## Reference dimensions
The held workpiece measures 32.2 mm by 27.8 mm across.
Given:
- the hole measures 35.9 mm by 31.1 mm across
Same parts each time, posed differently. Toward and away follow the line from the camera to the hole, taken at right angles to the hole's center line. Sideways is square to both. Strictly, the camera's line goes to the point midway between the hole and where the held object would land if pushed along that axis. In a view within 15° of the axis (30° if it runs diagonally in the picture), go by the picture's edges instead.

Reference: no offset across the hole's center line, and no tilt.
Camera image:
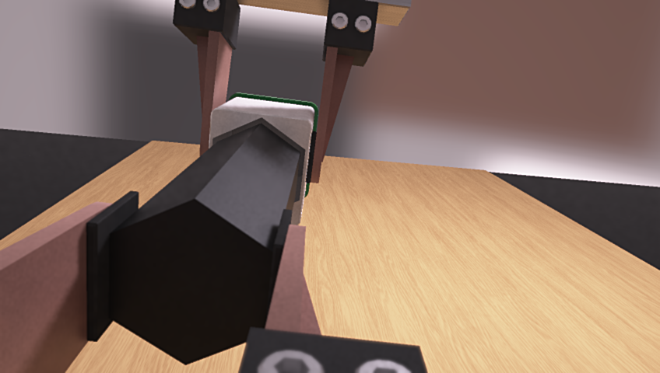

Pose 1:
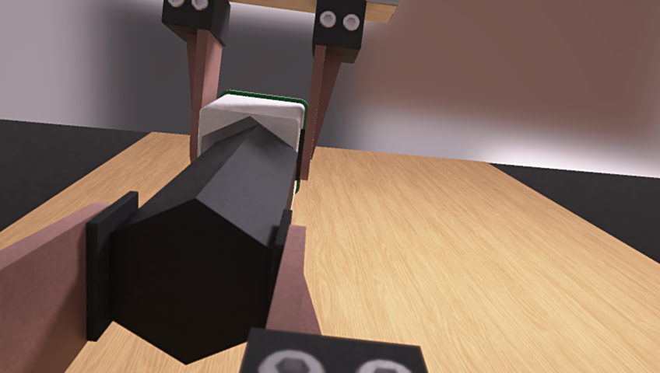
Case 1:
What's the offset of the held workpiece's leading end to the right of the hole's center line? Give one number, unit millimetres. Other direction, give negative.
3.1
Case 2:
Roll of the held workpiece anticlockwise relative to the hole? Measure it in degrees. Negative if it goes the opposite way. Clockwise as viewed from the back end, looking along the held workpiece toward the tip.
0
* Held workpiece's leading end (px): [254, 170]
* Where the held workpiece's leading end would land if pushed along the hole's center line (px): [255, 169]
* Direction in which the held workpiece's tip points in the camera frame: [-0.02, -0.27, 0.96]

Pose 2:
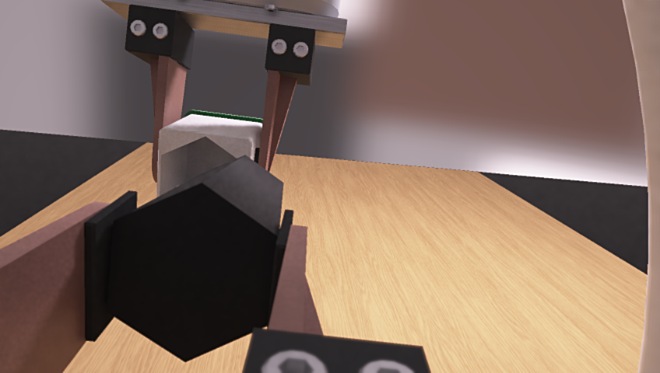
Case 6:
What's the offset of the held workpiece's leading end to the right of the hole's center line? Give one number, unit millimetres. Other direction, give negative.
16.2
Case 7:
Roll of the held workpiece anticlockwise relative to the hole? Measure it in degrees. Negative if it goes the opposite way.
0
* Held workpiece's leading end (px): [240, 201]
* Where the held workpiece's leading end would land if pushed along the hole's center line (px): [246, 190]
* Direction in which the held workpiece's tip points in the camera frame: [-0.08, -0.12, 0.99]

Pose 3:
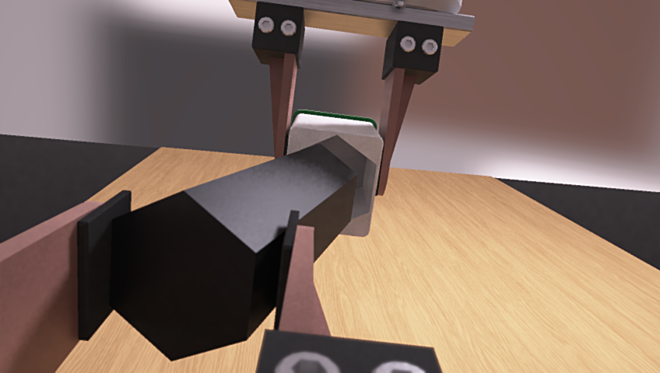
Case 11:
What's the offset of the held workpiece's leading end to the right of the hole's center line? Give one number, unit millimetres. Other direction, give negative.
-5.6
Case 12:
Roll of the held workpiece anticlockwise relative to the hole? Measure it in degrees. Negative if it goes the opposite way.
0
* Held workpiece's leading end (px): [314, 190]
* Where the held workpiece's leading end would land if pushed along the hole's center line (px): [314, 181]
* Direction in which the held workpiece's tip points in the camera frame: [0.25, -0.18, 0.95]

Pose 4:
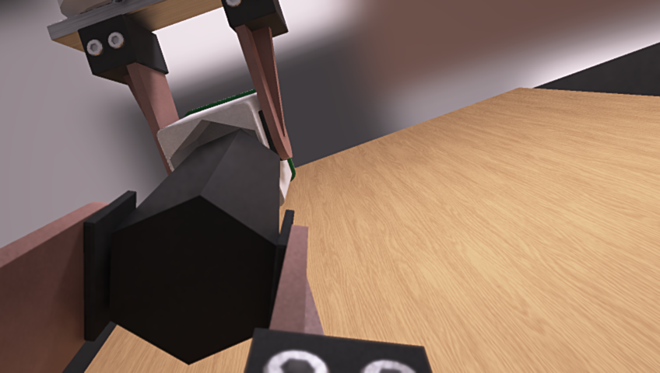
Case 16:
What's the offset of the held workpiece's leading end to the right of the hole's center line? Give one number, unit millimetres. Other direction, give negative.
5.5
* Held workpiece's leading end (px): [236, 175]
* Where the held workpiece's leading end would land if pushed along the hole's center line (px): [238, 173]
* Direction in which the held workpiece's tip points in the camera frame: [-0.10, -0.25, 0.96]

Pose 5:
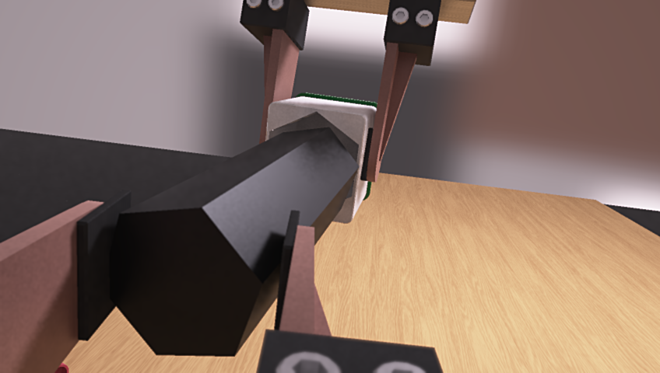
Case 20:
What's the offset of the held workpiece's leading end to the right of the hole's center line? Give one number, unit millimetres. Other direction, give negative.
1.4
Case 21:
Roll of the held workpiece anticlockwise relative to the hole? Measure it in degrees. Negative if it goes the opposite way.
-15
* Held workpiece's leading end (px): [312, 170]
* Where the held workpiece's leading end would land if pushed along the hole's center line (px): [314, 168]
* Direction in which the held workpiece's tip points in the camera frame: [0.24, -0.27, 0.93]

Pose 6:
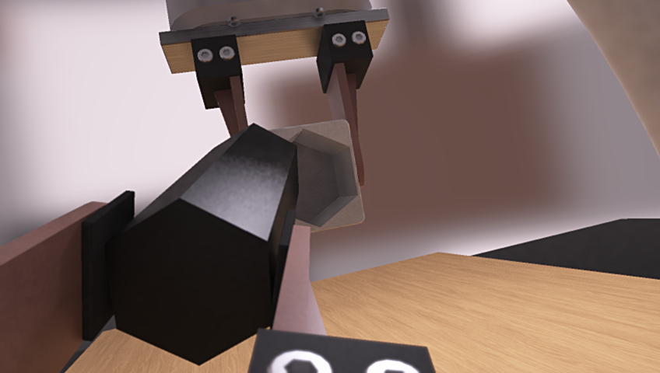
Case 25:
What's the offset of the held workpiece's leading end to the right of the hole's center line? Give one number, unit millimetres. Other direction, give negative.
-19.4
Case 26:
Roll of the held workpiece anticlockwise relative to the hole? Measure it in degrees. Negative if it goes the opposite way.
-7
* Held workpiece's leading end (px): [256, 169]
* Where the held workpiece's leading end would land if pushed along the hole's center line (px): [256, 170]
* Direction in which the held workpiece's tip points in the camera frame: [-0.01, -0.27, 0.96]

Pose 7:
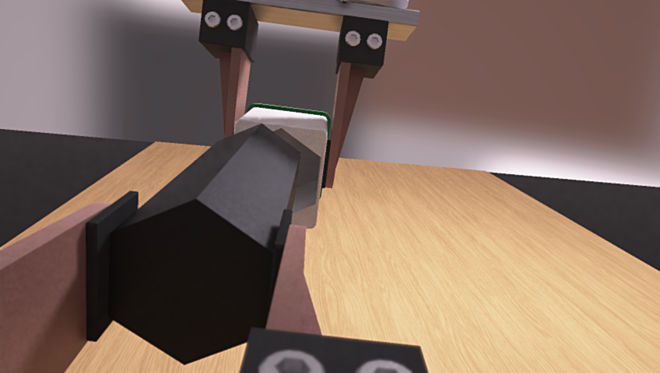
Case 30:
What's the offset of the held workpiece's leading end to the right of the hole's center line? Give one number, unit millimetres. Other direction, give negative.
-7.1
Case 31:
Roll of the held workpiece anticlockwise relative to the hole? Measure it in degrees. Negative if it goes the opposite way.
-1
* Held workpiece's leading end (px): [256, 169]
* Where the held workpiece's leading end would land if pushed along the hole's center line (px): [261, 161]
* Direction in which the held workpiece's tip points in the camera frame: [-0.01, -0.27, 0.96]
